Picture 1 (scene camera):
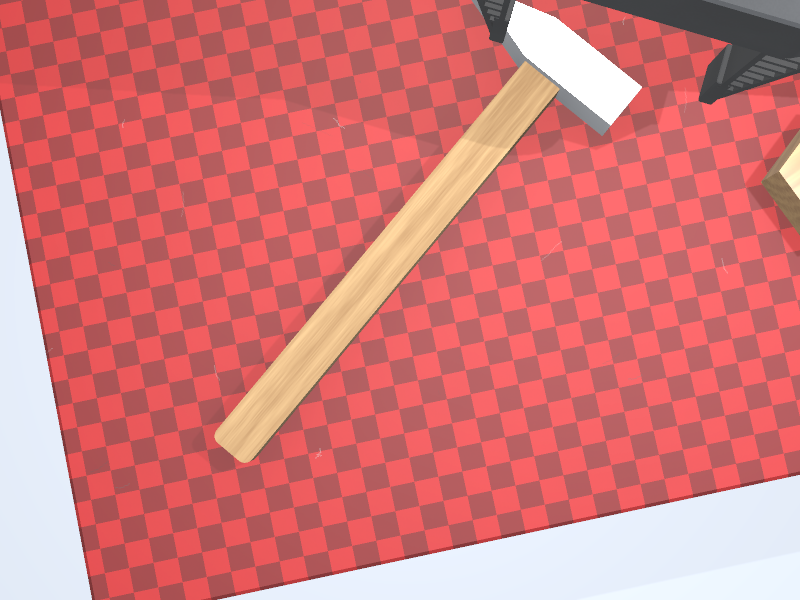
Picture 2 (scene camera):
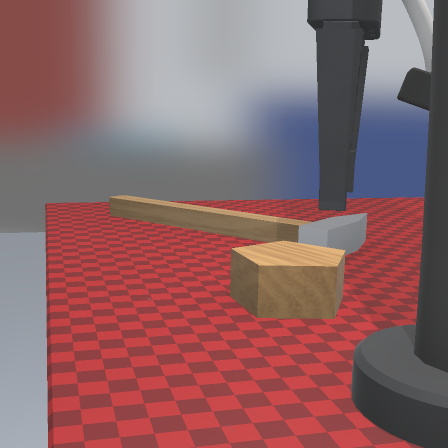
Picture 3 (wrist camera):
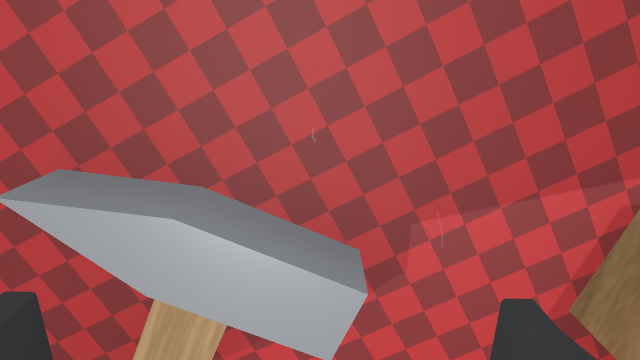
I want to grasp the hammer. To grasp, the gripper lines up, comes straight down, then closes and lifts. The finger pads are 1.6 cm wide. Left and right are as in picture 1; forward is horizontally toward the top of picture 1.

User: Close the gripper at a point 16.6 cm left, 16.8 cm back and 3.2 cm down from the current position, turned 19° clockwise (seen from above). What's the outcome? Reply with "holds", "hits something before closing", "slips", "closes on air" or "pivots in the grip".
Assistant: pivots in the grip
